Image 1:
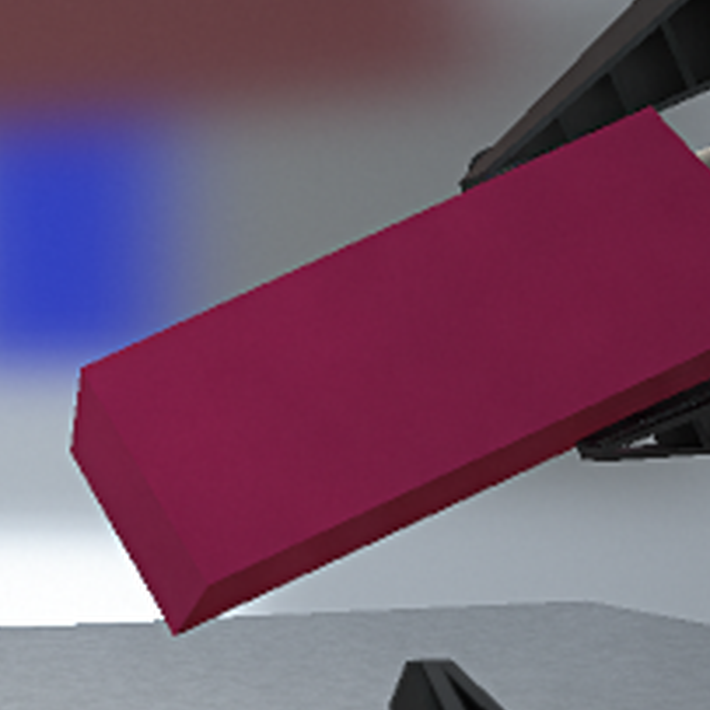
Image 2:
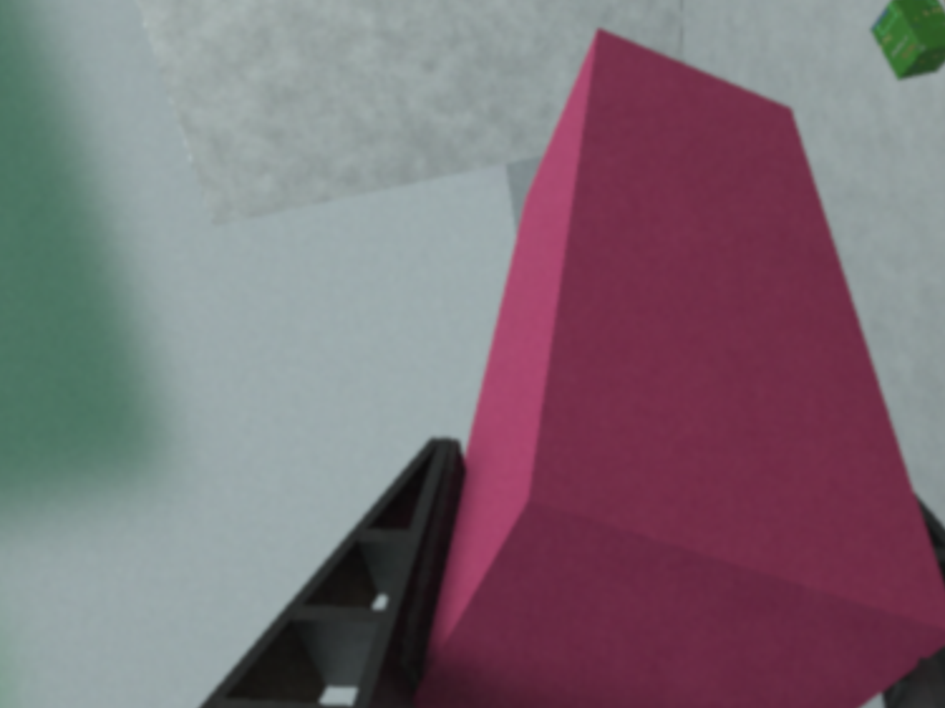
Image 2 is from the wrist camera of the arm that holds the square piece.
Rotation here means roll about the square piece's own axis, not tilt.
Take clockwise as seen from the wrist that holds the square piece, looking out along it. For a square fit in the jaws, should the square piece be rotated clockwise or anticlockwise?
Anticlockwise
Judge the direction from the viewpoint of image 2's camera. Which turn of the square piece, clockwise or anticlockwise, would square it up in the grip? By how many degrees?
Anticlockwise, 24 degrees
